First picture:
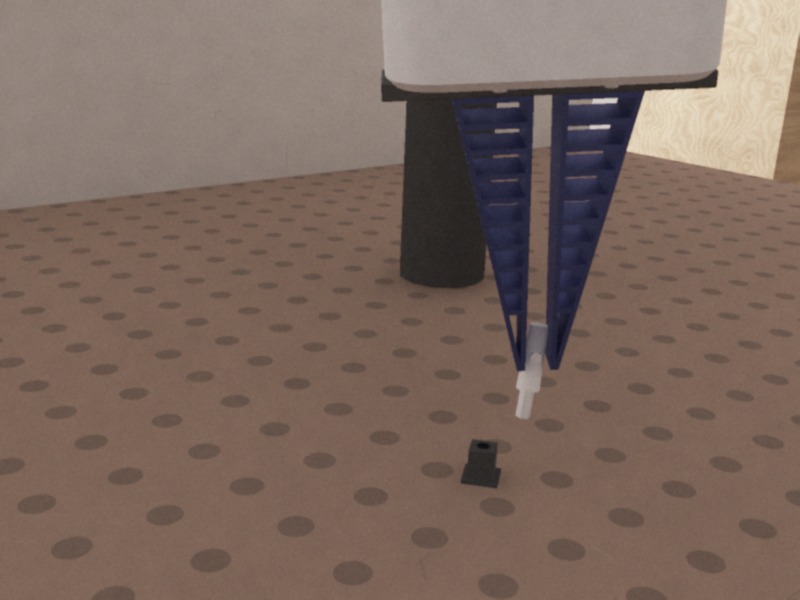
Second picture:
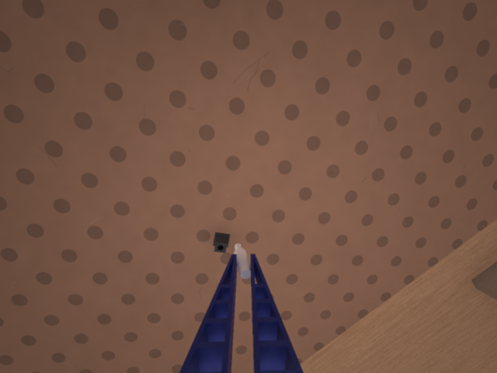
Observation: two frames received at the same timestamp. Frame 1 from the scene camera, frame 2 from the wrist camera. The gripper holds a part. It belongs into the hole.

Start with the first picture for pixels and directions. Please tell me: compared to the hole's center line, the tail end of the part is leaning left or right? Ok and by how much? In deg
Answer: right, 5°
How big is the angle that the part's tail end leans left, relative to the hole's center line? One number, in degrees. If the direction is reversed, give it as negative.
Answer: -5
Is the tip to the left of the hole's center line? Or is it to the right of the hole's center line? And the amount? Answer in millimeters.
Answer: right, 14.0 mm
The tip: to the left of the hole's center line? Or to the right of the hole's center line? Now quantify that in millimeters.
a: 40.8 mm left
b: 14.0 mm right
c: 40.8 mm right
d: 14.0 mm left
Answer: b
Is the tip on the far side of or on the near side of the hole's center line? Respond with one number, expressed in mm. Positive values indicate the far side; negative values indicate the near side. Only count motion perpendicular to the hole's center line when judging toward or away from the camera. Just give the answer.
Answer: +8.8
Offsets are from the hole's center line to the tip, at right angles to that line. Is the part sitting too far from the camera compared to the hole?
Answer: Yes
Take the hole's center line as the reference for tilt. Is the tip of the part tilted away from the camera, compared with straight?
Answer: No
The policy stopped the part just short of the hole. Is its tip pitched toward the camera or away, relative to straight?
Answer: Its tip is pitched toward the camera.
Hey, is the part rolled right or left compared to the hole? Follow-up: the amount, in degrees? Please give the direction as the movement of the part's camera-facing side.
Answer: Can't tell exactly from this view: probably between 3° right and 35° right. I'd look again from closer, or from another side.
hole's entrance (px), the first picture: (483, 445)
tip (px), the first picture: (522, 416)
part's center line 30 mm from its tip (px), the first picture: (536, 343)
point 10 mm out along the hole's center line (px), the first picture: (485, 422)
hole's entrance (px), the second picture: (220, 247)
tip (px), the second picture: (237, 246)
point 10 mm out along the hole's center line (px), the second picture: (219, 254)
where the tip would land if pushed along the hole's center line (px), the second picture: (237, 239)
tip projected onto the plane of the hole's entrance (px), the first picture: (520, 439)
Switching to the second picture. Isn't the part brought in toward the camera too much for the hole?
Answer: Yes
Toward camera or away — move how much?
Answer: 7.6 mm away from the camera.
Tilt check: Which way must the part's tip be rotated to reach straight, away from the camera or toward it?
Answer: The tip must be rotated 6° toward the camera.
